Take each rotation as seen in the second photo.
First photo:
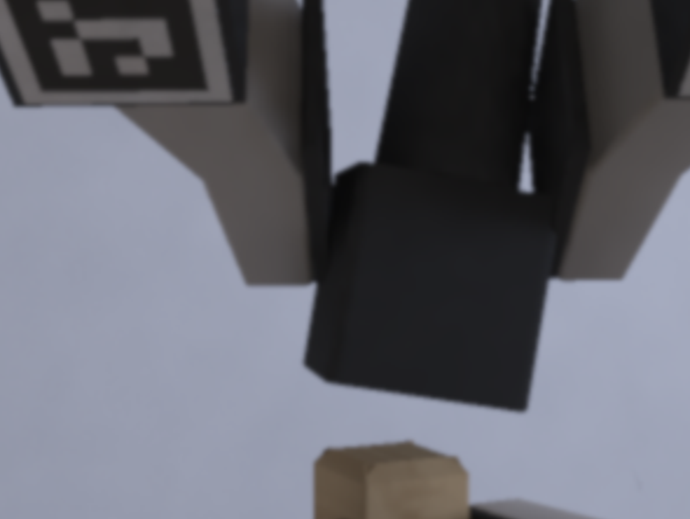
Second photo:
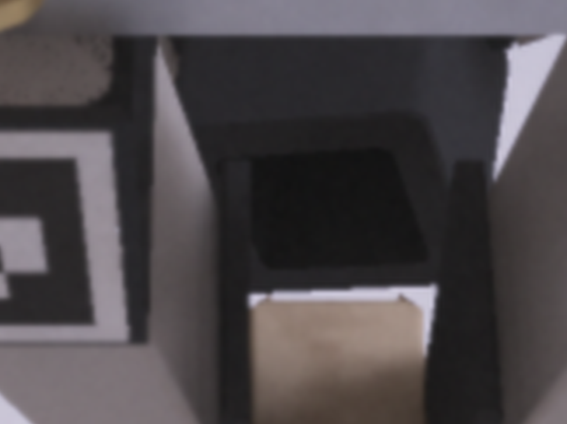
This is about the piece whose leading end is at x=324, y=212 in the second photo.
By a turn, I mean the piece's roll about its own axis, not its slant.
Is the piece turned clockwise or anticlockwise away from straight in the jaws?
Clockwise
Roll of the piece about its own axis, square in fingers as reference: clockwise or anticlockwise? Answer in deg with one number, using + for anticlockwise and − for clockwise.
-9
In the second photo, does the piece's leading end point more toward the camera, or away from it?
Toward
